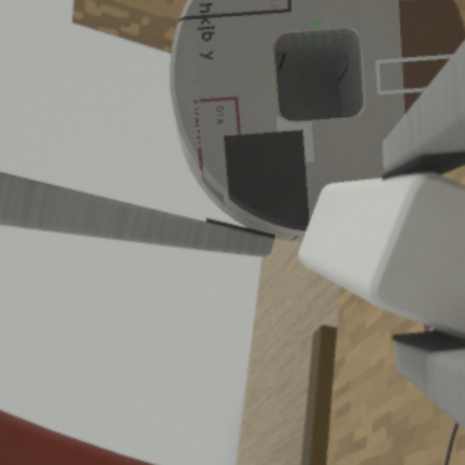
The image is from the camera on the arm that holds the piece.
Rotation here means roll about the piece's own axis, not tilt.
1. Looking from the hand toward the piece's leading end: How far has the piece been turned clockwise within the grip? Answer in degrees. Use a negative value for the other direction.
25

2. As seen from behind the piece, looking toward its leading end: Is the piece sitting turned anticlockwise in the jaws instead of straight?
No

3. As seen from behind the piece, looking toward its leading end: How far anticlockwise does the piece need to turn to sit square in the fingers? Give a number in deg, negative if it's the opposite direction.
25

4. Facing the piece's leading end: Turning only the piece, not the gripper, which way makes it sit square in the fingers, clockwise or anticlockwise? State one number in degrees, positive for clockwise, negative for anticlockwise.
25
